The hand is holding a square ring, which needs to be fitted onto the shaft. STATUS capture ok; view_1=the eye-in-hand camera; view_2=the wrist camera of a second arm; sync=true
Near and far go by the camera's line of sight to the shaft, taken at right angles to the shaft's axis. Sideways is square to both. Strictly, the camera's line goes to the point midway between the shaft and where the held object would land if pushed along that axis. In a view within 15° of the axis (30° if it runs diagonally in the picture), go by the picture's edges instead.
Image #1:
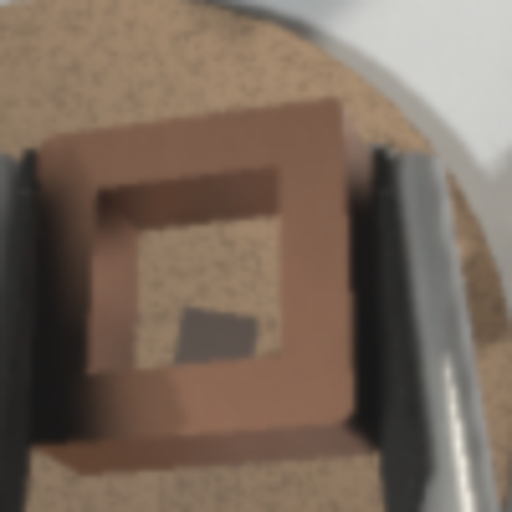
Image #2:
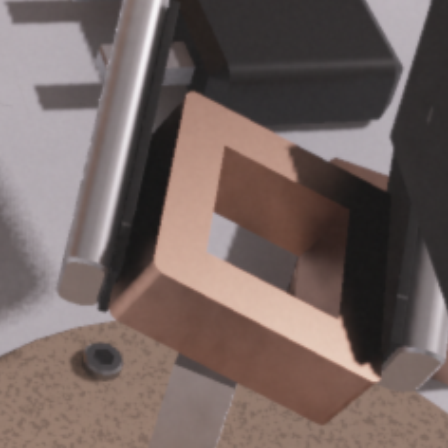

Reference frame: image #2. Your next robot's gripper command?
Swing the square ring's top 19 deg left, pivoting on its lower end. Twist it 9 deg clockwise, as seen from its top. Then slide it straight on.
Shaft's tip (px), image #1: (215, 349)
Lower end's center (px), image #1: (224, 309)
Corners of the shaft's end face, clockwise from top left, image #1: (183, 305), (259, 317), (247, 394), (169, 381)
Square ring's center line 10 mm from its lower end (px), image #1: (187, 271)
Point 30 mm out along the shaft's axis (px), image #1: (217, 257)
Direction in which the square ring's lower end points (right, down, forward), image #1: [0.32, 0.45, 0.84]
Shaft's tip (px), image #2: (212, 354)
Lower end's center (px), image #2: (231, 278)
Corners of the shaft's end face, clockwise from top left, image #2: (191, 320), (251, 344), (235, 388), (174, 363)
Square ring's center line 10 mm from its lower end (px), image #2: (276, 234)
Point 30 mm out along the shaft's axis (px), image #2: (268, 182)
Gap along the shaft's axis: 13.8 mm
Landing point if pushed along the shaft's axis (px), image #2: (206, 353)
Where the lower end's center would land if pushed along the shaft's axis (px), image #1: (222, 347)

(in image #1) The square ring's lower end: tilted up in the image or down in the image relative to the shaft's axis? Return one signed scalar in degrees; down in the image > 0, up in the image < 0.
+4
